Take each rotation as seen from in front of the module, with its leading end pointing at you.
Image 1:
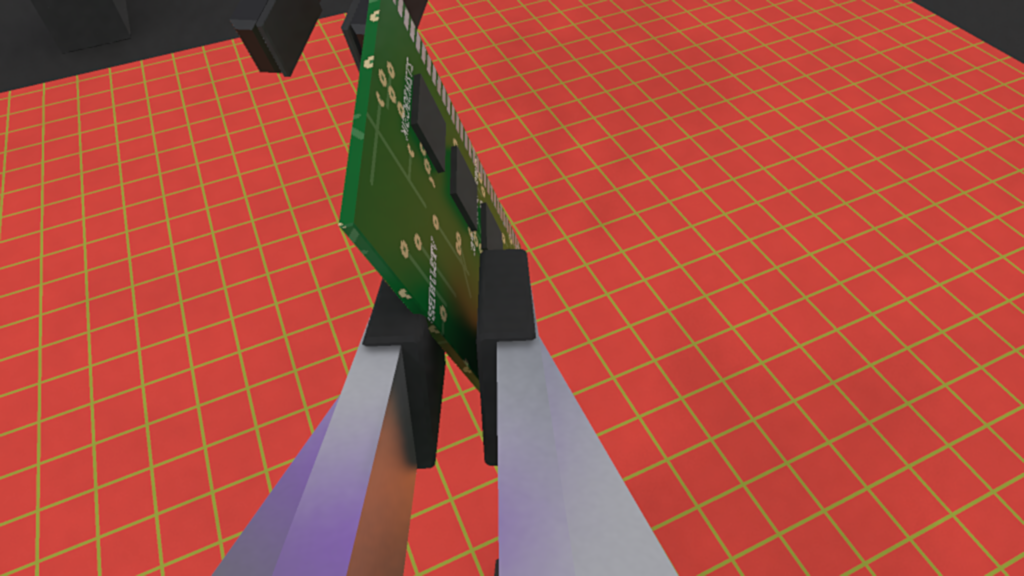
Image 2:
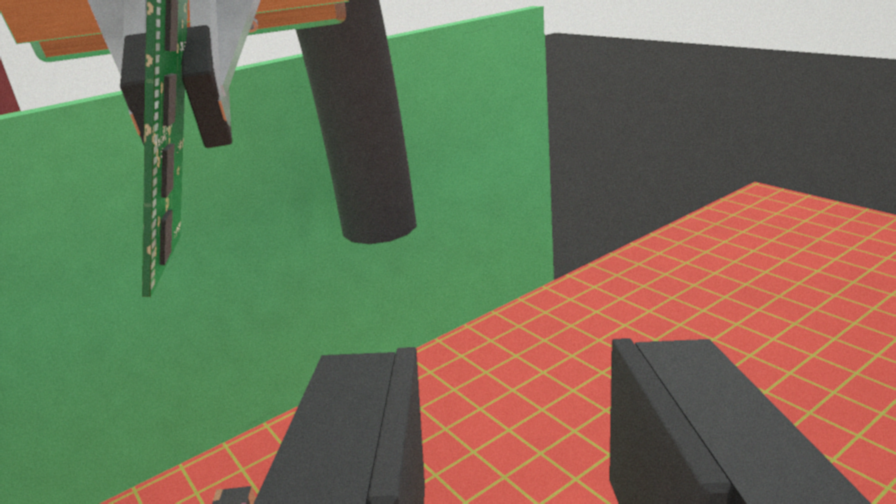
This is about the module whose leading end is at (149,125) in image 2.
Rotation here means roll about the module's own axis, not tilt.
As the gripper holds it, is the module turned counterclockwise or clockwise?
Clockwise
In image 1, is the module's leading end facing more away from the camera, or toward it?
Away
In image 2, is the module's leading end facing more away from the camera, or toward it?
Toward
